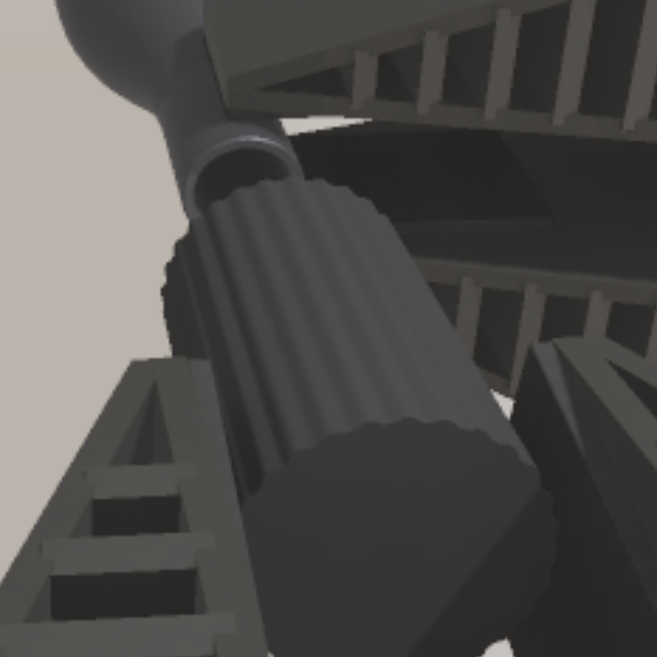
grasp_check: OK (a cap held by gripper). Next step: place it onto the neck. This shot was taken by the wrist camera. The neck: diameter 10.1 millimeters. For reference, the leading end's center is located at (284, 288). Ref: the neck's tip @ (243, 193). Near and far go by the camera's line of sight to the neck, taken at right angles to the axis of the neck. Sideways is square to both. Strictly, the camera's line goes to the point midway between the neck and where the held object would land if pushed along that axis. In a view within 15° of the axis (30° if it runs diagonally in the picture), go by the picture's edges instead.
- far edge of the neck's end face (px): (260, 242)
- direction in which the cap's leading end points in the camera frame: [-0.02, -0.41, 0.91]
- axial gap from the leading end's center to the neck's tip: 19.7 mm
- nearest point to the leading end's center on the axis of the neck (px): (293, 335)
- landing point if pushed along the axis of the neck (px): (234, 151)
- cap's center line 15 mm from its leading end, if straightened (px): (336, 433)
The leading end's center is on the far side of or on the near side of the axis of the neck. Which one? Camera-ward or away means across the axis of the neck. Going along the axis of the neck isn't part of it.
near side
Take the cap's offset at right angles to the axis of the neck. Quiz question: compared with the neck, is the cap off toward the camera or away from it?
Toward it
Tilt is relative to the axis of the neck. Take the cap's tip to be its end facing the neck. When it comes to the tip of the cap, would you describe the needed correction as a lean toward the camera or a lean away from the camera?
Toward
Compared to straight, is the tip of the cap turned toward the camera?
No
